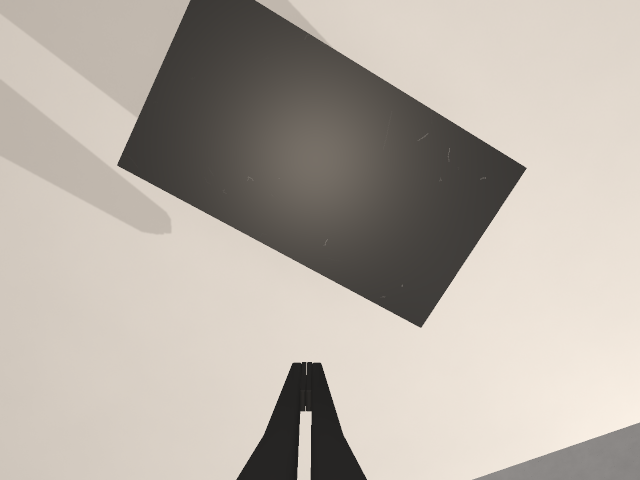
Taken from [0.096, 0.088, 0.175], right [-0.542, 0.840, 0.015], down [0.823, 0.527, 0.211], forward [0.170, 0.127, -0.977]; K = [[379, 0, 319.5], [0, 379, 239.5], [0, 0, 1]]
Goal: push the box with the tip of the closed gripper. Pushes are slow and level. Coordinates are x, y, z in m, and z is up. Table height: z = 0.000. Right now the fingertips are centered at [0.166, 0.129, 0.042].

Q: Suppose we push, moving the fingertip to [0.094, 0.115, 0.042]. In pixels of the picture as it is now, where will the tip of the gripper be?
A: [381, 195]

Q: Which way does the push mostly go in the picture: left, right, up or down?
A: up

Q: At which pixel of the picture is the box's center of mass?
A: [321, 164]

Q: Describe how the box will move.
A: It slides, and turns counterclockwise by about 30° (seen from above).

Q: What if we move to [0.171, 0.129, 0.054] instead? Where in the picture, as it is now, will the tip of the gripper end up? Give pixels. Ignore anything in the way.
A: [298, 399]

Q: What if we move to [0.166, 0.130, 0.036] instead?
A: [309, 362]

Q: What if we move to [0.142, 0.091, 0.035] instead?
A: [256, 263]
